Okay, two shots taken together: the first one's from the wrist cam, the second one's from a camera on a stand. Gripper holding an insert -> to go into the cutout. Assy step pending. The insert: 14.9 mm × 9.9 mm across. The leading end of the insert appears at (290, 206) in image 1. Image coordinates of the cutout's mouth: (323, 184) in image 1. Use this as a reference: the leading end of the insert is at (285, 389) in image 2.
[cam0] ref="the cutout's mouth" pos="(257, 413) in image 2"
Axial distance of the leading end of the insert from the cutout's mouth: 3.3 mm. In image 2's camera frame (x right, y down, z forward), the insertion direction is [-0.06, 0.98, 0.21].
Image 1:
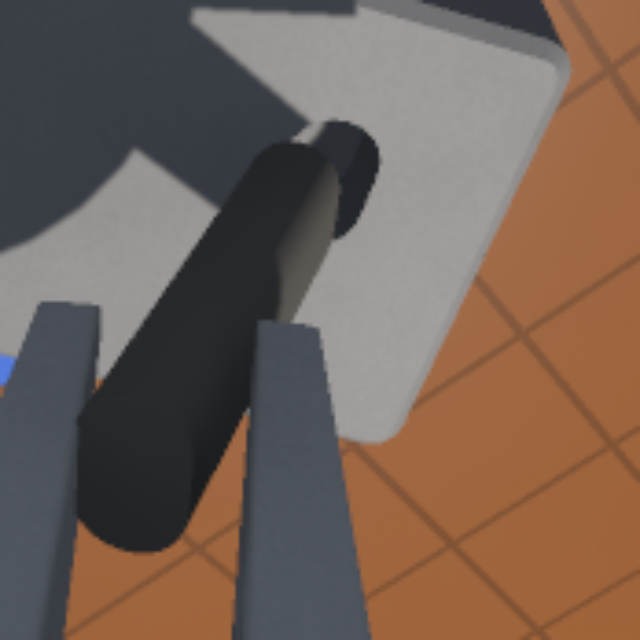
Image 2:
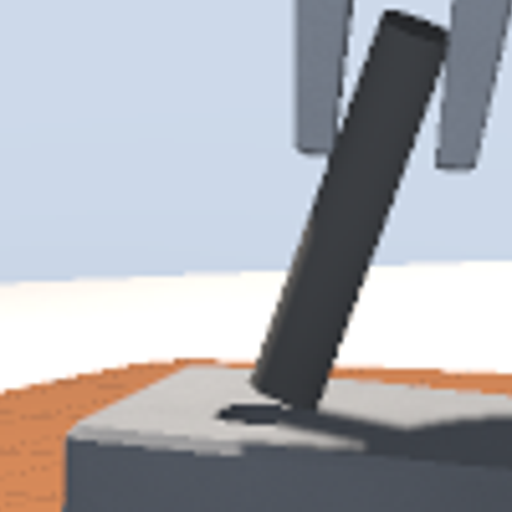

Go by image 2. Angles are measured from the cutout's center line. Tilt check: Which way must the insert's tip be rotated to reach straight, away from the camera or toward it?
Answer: The tip must be rotated 4° toward the camera.

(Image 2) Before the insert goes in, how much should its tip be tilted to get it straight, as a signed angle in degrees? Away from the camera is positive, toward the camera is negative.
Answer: -4°

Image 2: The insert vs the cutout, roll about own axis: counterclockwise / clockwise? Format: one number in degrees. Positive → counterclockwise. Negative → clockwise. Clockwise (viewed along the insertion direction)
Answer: +13

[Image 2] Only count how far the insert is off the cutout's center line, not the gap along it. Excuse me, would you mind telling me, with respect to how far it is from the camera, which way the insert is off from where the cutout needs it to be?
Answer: Too far from the camera

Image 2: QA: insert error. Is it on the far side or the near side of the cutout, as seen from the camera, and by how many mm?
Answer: Far side, 1 mm

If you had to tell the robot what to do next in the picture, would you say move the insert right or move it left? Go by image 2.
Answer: I'd say move it left.

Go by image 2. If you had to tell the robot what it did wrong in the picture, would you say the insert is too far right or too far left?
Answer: I'd say it's too far right.

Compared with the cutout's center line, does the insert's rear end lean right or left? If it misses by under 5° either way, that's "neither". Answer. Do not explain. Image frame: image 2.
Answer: right

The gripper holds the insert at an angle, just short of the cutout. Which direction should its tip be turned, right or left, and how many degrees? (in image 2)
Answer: Right, 17 degrees

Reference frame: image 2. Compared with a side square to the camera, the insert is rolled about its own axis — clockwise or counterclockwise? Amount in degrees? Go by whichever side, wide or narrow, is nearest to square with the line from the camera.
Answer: 0°

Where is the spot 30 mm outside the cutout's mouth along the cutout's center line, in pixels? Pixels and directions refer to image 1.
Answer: (345, 342)

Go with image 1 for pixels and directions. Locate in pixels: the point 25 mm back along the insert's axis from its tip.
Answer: (225, 316)

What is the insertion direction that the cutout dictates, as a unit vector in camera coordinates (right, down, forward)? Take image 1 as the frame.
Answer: [0.02, -0.59, 0.81]

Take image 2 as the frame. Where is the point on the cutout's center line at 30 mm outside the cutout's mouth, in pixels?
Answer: (267, 190)

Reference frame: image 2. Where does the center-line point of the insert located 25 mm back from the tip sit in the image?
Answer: (348, 217)

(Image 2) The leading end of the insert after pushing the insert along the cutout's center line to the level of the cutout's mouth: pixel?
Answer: (284, 413)

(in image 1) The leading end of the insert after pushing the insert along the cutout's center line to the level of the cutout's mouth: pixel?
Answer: (289, 191)
